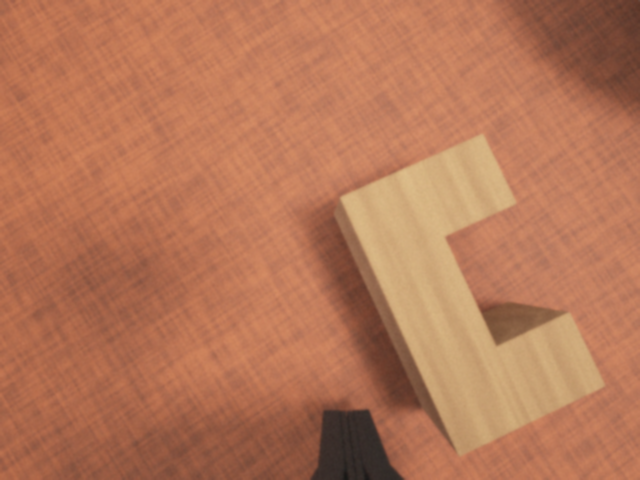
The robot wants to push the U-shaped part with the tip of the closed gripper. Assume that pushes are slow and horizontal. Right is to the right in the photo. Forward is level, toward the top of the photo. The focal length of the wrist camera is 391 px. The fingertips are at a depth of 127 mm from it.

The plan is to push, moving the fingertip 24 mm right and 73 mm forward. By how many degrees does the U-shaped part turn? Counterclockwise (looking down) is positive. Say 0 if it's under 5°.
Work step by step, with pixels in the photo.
The push goes from (346, 428) to (416, 206).
In the photo, it goes mostly up.
The center of mass is at (441, 291). Projected to the push's height, it's at (434, 290).
The push's line passes left of the center of mass.
Pushing up, left of the center of mass, turns it clockwise.
Answer: -22
